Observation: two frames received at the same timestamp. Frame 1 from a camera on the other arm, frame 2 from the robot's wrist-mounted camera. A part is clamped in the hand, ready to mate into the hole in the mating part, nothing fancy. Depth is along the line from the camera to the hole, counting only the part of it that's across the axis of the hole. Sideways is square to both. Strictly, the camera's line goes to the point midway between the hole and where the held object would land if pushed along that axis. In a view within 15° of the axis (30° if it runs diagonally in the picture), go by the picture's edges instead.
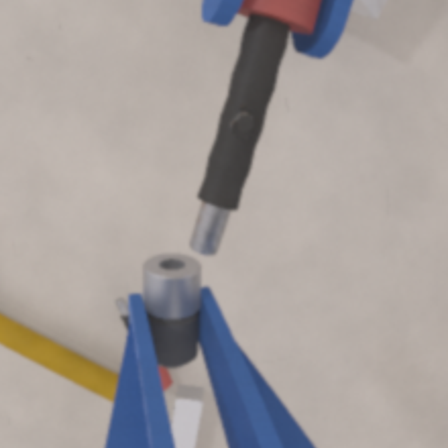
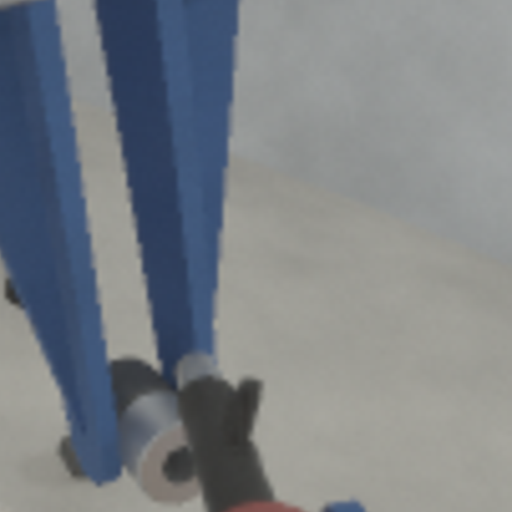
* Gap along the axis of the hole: 11.9 mm
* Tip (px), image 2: (195, 369)
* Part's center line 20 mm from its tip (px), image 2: (224, 454)
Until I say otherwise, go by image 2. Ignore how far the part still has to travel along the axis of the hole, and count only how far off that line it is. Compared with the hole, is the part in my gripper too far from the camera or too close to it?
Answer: It's too close to the camera.
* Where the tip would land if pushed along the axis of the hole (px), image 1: (200, 311)
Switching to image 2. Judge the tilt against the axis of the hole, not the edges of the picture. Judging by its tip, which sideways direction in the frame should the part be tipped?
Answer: Left
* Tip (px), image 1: (202, 250)
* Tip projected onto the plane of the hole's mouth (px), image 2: (156, 332)
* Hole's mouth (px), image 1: (172, 264)
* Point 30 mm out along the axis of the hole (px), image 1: (170, 123)
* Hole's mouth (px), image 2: (182, 465)
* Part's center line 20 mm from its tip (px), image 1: (237, 136)
